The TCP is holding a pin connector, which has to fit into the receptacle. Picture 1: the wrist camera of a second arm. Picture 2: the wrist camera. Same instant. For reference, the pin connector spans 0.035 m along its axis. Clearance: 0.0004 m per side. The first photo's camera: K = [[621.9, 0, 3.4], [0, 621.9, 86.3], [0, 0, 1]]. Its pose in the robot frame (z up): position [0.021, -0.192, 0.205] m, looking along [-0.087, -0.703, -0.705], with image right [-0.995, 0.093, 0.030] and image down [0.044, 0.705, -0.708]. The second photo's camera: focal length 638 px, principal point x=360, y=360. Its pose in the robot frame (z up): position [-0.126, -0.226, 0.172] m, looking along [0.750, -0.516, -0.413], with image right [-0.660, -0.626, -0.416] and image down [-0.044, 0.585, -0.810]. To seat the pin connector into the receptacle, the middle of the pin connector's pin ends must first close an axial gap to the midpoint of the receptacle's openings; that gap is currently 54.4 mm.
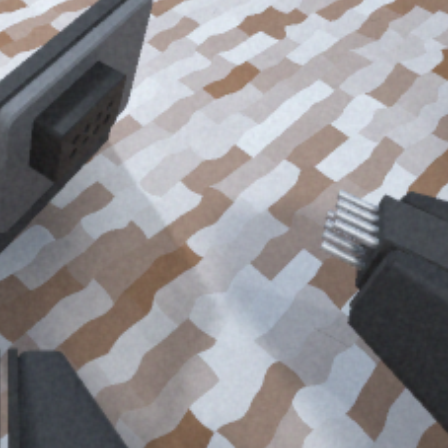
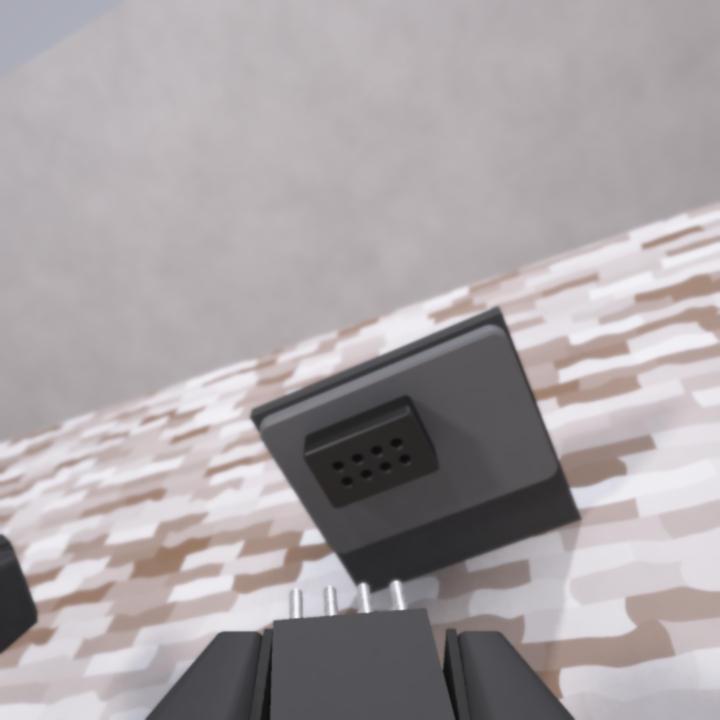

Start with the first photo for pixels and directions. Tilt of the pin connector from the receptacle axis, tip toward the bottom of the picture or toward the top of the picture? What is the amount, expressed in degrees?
4° down
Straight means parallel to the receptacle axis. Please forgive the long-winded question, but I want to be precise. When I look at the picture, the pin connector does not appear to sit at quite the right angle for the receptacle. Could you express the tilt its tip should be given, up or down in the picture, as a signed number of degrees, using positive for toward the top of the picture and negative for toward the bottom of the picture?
+4°
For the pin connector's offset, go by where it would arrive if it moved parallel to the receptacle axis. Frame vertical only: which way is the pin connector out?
Toward the top
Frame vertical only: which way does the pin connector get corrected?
Toward the bottom
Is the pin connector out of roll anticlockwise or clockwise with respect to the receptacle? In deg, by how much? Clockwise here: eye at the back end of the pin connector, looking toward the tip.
25° clockwise
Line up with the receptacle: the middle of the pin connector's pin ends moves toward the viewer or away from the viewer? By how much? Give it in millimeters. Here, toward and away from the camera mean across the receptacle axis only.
11 mm away
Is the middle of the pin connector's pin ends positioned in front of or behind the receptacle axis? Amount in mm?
11 mm in front
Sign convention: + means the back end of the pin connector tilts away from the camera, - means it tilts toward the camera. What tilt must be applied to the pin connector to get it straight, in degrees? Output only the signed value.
-3
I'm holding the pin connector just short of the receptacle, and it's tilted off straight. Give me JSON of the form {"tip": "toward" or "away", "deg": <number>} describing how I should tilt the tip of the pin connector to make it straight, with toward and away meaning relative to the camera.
{"tip": "away", "deg": 3}
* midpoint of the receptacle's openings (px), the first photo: x=91, y=129
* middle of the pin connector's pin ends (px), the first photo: x=330, y=218
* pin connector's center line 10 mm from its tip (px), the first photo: x=384, y=244
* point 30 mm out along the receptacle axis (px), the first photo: x=199, y=194
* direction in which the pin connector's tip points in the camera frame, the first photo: [-0.82, -0.41, 0.39]
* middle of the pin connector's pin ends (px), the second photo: x=346, y=602
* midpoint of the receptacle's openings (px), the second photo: x=371, y=463
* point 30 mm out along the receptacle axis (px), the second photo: x=377, y=553
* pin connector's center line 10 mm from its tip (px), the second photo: x=352, y=656
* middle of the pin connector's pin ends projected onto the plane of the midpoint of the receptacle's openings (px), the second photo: x=345, y=416
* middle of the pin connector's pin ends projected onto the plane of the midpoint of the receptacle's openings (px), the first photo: x=99, y=88
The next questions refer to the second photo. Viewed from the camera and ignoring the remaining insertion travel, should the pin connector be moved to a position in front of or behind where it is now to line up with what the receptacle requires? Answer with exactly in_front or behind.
behind
